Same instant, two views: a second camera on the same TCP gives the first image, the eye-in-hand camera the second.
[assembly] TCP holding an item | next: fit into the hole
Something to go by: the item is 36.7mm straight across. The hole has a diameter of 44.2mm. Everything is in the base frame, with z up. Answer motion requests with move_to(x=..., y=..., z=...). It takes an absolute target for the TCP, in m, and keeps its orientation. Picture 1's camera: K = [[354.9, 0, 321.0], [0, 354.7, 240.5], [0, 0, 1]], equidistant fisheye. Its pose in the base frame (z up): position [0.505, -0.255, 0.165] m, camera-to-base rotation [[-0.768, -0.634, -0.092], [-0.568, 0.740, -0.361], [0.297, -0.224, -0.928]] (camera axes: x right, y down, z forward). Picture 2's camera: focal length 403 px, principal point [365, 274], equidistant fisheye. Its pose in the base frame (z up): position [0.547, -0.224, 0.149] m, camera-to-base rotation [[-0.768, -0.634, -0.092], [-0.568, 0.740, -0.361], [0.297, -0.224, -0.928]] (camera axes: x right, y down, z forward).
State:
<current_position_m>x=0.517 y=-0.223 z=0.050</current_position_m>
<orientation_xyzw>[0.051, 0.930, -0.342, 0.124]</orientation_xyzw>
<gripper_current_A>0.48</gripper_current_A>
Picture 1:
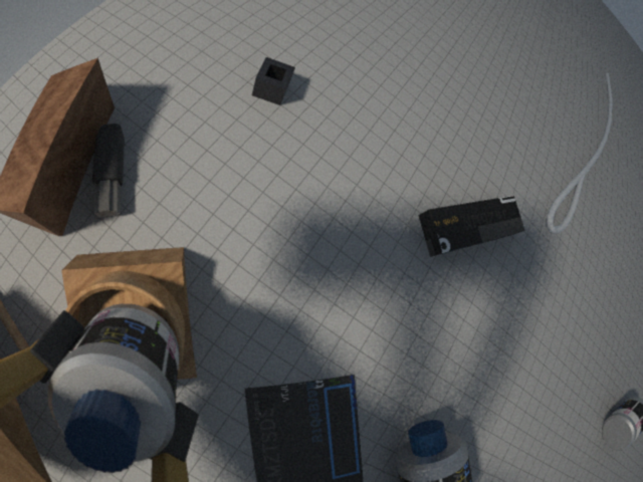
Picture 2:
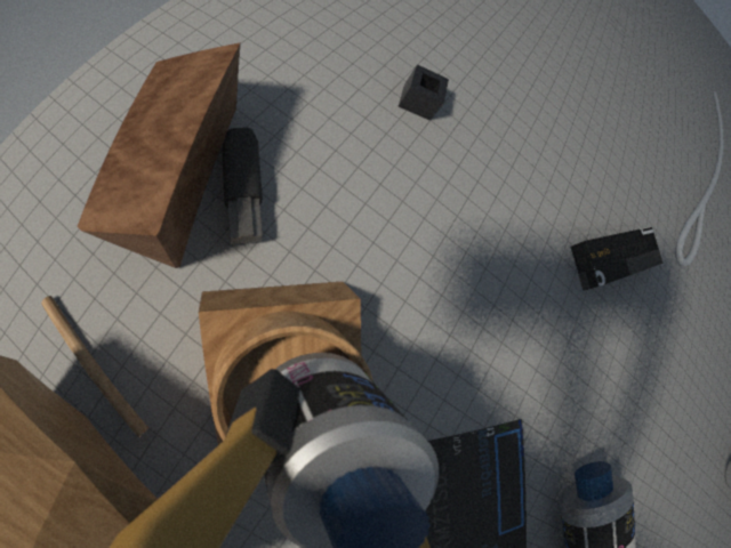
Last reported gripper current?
0.48 A
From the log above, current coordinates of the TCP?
x=0.517 y=-0.223 z=0.050
